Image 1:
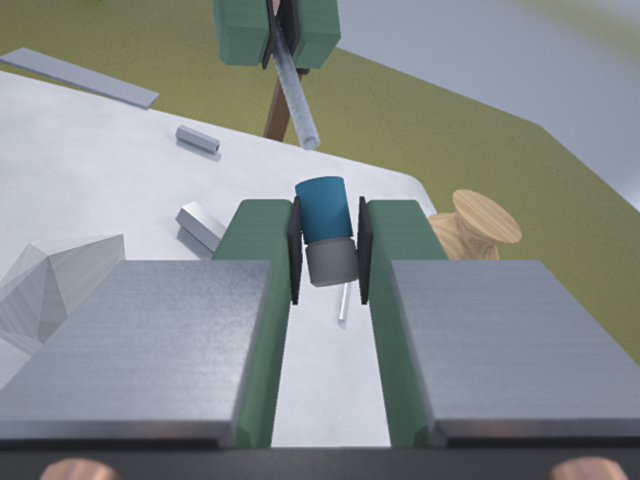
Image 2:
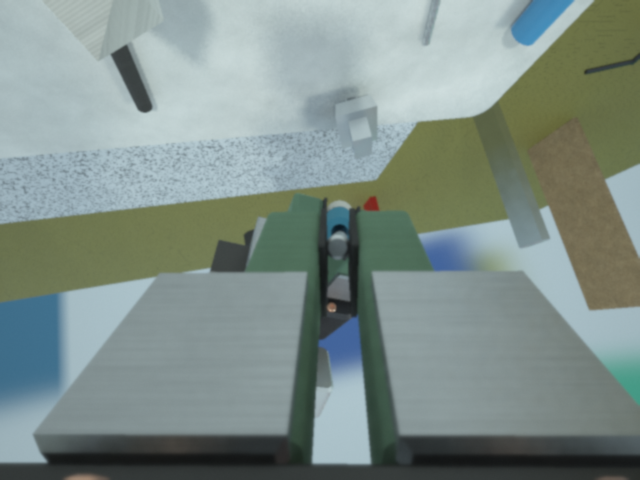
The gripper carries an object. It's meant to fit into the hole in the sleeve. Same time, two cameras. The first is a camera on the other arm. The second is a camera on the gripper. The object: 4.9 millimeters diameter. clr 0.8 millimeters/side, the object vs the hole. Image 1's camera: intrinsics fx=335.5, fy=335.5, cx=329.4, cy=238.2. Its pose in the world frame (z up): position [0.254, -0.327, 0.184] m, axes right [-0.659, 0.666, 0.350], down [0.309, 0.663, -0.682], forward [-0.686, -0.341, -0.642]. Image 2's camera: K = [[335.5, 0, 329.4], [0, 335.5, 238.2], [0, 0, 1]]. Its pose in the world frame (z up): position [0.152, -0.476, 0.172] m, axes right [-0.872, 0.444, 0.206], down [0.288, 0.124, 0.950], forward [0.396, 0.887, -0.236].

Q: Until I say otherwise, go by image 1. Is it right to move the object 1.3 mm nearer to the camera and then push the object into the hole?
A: No. Swing the object's back end 7° to the right and 18° nearer to the camera, pivoting on its tip. Then make that move, and guide it straight in.
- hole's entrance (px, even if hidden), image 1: (319, 183)
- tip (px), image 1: (311, 145)
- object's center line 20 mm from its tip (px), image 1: (292, 87)
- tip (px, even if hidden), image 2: (340, 238)
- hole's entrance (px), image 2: (339, 232)
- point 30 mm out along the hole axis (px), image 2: (340, 268)
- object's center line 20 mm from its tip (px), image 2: (339, 241)
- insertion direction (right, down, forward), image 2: [0.02, -0.37, 0.93]
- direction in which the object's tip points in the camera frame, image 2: [0.04, -0.03, 1.00]
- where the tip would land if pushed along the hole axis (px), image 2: (339, 228)
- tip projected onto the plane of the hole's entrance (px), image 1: (317, 185)
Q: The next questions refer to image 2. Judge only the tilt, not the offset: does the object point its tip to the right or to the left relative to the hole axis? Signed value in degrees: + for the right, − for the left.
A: 1
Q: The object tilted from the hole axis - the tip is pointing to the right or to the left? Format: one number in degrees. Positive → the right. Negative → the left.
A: 1
